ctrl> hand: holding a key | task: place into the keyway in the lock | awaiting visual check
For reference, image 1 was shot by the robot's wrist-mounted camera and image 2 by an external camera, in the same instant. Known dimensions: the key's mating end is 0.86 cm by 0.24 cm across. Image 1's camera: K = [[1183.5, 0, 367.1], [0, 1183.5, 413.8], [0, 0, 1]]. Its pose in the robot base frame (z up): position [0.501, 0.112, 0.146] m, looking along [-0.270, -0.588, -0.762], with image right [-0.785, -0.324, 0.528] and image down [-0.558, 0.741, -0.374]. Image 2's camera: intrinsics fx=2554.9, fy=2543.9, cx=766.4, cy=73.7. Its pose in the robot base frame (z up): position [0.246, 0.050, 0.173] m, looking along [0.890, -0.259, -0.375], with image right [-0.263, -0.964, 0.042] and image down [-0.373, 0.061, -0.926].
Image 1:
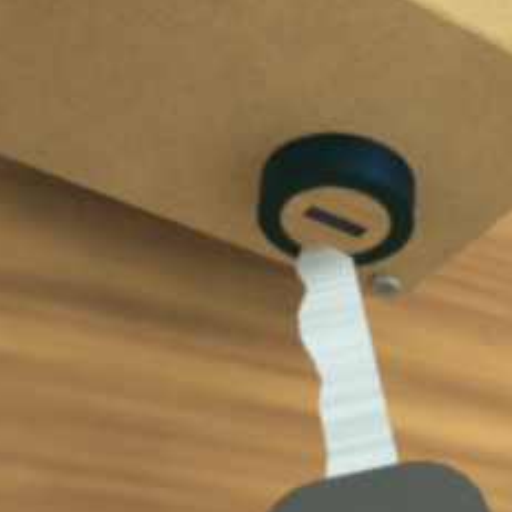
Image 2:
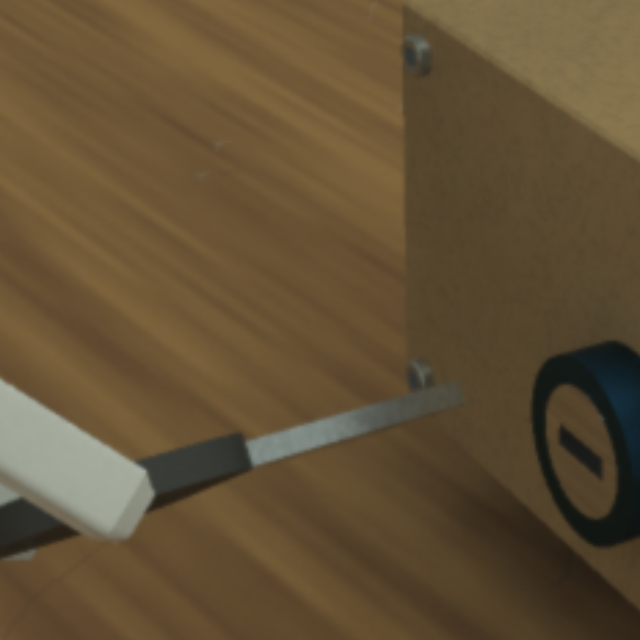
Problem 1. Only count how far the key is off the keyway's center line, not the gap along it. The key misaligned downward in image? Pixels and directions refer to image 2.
No
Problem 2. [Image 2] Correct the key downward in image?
Yes
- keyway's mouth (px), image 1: (335, 222)
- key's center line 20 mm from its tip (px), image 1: (343, 392)
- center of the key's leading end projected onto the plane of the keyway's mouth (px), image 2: (551, 368)
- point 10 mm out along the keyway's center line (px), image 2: (497, 476)
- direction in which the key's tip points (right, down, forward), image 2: [0.68, -0.14, 0.72]
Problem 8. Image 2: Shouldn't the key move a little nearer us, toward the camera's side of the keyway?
Yes
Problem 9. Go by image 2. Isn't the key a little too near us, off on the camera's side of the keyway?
No
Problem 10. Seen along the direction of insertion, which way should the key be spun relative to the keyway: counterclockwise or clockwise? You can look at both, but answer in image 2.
It should be spun clockwise.
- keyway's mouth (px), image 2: (580, 451)
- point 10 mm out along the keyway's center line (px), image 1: (331, 284)
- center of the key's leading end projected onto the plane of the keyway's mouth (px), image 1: (319, 176)
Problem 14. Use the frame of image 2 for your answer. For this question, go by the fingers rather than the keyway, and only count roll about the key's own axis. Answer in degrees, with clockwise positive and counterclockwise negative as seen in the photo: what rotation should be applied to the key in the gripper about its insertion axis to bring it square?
+4.4°
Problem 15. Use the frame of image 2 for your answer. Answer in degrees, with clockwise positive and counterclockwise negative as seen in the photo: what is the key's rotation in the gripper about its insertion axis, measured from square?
-4.4°
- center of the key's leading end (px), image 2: (456, 395)
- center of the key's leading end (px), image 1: (313, 250)
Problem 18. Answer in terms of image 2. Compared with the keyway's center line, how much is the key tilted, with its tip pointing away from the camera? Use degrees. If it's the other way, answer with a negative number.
13.5
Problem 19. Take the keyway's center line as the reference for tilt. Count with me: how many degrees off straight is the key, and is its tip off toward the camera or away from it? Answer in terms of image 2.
13.5 degrees, away from the camera.
